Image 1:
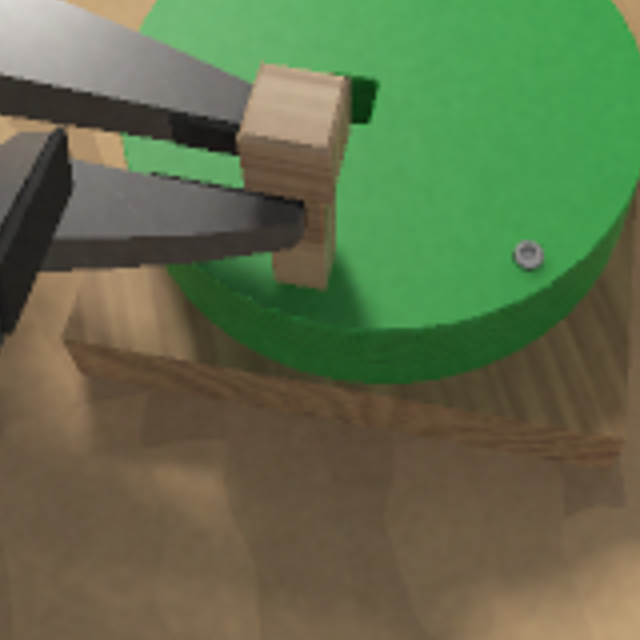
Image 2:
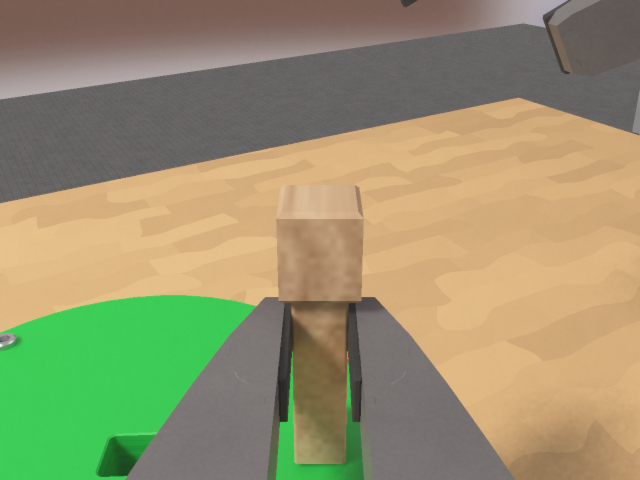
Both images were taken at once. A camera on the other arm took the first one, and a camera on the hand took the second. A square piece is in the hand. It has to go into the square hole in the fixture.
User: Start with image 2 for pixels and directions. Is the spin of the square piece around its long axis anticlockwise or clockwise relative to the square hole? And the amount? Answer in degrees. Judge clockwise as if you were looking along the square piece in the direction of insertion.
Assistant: Clockwise, 1 degree
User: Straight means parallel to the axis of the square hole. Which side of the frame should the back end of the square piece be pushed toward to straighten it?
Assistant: Left
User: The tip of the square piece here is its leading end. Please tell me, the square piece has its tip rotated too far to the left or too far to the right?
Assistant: Too far to the left.
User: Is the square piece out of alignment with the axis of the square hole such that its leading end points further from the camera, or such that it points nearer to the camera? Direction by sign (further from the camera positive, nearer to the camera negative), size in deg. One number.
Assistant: -1
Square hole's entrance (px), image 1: (347,98)
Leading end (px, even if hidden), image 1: (305,261)
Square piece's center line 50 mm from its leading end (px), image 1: (297,144)
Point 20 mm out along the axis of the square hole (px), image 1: (345,48)
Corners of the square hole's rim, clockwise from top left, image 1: (325,72), (379,80), (369,124), (314,116)
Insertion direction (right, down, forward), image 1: [0.01, 0.62, 0.79]
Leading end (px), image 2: (319,447)
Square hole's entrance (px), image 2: (131,453)
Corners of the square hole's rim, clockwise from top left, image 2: (110,434), (164,433), (154,473), (95,475)
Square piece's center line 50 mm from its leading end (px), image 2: (319,258)
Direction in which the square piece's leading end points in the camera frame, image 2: [0.00, 0.90, 0.43]
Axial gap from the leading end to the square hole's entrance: 0.4 mm
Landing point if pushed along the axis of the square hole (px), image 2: (320,448)
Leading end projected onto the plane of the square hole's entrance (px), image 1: (305,262)
